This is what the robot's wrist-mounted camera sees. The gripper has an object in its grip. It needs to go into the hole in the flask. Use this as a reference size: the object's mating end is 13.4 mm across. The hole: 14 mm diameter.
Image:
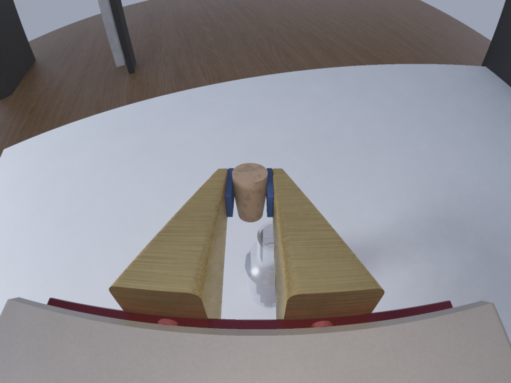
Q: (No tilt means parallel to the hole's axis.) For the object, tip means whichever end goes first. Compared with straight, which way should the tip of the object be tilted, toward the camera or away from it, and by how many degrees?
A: Away from the camera, 13.5°
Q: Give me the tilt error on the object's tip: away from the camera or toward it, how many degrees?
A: Toward the camera, 13.5°
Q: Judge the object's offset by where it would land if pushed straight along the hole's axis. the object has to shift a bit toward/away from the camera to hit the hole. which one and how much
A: toward, 4.7 mm
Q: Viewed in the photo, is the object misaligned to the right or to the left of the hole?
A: Left
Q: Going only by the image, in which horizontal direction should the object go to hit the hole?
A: Rightward
